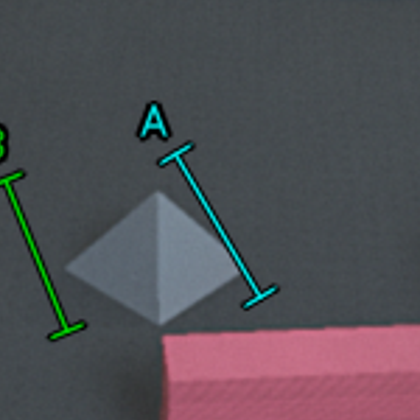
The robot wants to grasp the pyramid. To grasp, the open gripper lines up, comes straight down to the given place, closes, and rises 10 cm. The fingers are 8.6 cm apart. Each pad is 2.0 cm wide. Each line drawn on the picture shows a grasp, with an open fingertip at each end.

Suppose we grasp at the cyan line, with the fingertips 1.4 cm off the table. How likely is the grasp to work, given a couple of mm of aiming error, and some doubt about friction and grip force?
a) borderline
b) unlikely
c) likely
b
